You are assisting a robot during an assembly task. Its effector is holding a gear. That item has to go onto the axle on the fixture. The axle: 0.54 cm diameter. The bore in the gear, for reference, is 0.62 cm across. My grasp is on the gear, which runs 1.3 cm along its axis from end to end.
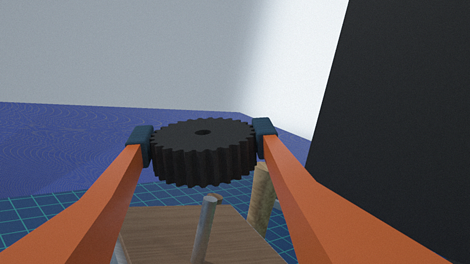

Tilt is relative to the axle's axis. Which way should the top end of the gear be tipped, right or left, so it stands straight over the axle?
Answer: It should be tipped right.
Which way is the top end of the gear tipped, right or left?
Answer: It's tipped left.
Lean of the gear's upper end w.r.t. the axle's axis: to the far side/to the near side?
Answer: Near side
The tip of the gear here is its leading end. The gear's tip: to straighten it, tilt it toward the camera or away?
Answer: Toward, by 6°.
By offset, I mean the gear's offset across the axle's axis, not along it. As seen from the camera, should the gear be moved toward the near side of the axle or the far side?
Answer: near
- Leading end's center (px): [205, 164]
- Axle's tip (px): [210, 198]
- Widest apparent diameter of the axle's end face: 14 px
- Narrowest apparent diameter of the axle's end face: 6 px
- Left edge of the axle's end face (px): [203, 197]
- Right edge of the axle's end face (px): [217, 200]
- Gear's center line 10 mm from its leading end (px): [203, 139]
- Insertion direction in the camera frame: [-0.21, 0.95, 0.22]
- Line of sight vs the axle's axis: 67 degrees
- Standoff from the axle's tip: 11.7 mm
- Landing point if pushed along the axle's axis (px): [199, 192]
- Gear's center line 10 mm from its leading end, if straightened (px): [210, 139]
